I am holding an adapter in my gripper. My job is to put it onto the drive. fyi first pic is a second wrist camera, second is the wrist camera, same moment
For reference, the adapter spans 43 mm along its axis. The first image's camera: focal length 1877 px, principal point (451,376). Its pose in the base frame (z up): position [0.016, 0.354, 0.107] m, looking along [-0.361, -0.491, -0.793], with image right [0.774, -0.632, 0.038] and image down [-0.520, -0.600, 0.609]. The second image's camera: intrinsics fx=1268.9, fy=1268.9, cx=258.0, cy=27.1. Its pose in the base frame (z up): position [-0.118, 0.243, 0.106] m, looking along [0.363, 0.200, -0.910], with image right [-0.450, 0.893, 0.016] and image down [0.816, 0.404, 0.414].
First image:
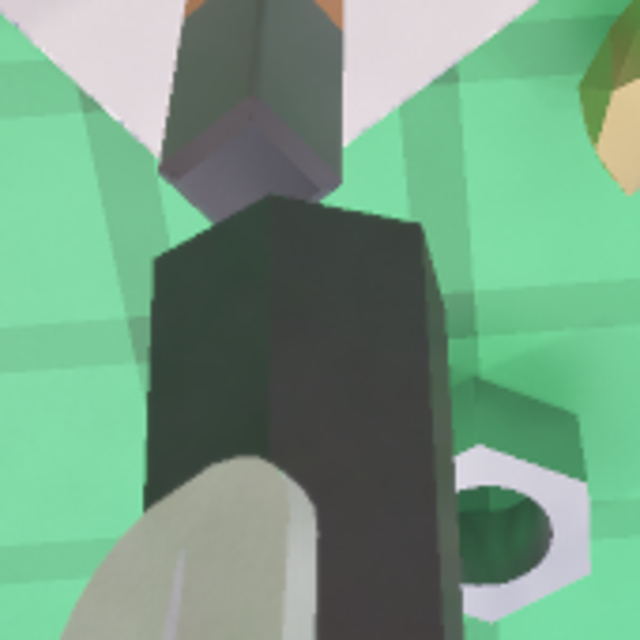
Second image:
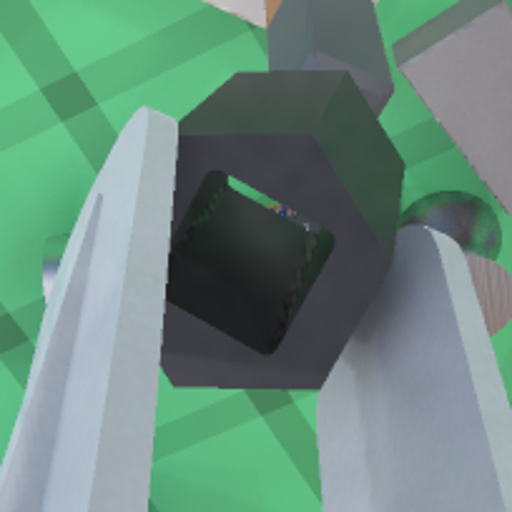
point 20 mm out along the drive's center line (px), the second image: (345,192)
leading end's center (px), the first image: (303,282)

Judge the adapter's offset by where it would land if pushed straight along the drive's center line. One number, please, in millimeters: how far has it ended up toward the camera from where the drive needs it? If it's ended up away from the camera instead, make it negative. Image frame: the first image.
-1 mm

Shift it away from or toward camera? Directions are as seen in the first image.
Toward
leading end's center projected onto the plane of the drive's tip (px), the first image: (306,203)

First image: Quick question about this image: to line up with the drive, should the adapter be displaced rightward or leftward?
It should be displaced leftward.
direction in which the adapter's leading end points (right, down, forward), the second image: [0.14, -0.10, 0.98]

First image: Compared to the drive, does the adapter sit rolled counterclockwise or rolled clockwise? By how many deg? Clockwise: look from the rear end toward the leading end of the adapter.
0.0°

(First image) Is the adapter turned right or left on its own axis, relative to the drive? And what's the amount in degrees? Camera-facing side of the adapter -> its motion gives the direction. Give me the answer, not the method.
0.0°
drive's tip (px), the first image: (249,185)
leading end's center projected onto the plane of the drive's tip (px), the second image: (291,113)

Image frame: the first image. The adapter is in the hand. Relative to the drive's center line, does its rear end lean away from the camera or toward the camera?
away

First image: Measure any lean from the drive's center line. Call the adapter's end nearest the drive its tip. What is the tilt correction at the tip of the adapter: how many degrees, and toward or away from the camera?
20.5° away from the camera
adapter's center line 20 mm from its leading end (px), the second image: (274,202)
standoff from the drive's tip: 13 mm
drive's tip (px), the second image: (333,111)

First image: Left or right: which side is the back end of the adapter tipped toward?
Right
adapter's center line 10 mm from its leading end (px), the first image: (304,378)
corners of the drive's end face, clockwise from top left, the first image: (168,180), (252,115), (329,190), (246,252)
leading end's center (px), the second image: (295,164)
